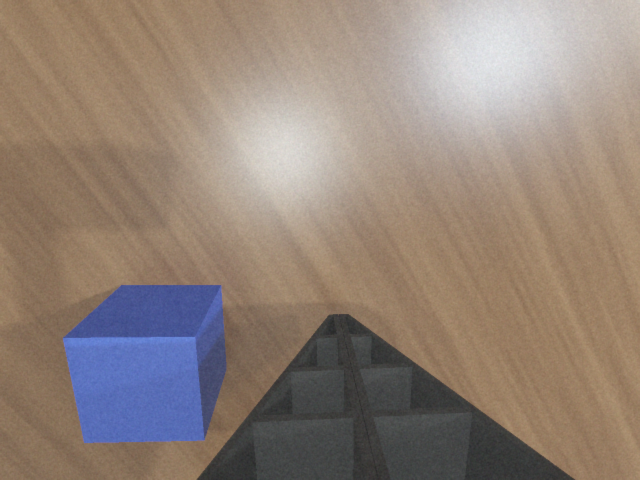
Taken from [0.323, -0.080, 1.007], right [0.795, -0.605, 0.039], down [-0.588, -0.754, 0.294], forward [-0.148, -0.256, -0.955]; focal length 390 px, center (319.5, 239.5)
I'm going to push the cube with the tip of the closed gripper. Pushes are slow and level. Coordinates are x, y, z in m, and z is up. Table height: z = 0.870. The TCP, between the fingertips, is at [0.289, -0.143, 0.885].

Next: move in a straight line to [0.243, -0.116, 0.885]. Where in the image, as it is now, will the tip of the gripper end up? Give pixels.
[189, 347]

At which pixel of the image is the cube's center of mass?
[159, 356]

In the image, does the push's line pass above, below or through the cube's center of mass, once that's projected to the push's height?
Through it

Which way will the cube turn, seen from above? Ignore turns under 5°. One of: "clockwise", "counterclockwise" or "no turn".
no turn

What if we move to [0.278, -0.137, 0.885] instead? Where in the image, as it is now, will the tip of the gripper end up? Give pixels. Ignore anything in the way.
[302, 335]
